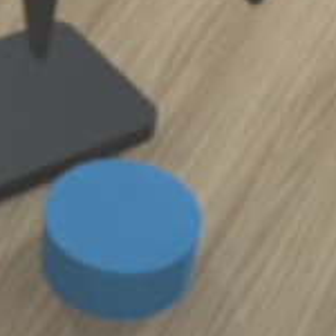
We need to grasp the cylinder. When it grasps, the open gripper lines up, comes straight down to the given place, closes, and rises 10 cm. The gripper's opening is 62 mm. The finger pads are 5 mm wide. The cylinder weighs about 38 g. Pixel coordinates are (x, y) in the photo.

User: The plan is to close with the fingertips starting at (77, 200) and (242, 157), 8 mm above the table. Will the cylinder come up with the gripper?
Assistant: No
